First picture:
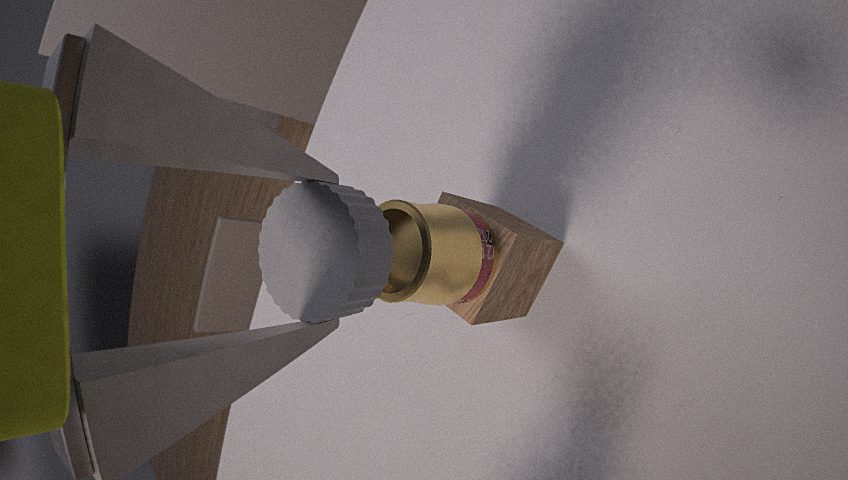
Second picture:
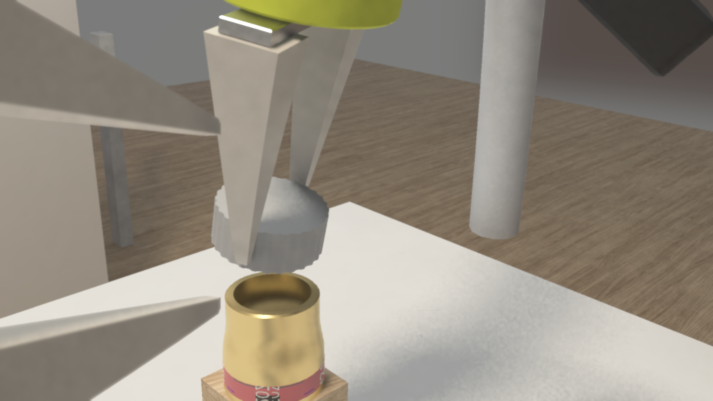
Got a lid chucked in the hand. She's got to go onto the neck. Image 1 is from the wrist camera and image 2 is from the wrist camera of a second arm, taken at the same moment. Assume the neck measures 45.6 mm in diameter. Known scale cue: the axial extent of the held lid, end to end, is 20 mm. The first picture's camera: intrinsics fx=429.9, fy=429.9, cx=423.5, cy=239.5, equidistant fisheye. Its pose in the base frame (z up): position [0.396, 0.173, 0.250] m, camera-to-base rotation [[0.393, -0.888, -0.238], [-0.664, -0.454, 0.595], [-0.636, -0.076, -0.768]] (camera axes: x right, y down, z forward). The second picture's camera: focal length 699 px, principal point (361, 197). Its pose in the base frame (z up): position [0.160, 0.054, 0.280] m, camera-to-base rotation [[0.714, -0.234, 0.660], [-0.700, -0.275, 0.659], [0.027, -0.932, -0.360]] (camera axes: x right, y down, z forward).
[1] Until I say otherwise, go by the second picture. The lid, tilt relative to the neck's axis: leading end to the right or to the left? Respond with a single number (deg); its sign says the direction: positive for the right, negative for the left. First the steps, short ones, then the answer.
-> Leading end at (267, 240)
20 mm back along its center line: (272, 203)
If it were straight, that would be at (266, 200)
The difference has a component of 6.2 px to the right
At about 2.23 px/mm, that's 6.2 / 2.23 = 2.8 mm
Its back end leans asin(2.8 / 20) = 8° that way, so its leading end points to the left
Answer: -8
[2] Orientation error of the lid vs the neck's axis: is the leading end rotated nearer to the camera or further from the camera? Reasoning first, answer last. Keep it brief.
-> Leading end at (267, 240)
20 mm back along its center line: (272, 203)
If it were straight, that would be at (266, 200)
The difference has a component of 2.4 px nearer to the camera
At about 0.81 px/mm, that's 2.4 / 0.81 = 3.0 mm
Its back end leans asin(3.0 / 20) = 9° that way, so its leading end points further from the camera
Answer: further
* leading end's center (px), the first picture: (339, 250)
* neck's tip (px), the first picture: (389, 250)
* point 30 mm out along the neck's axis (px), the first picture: (336, 246)
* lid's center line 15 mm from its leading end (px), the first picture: (313, 251)
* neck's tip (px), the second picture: (272, 291)
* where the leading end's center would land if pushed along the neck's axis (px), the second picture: (268, 293)
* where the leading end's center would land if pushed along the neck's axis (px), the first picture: (387, 254)
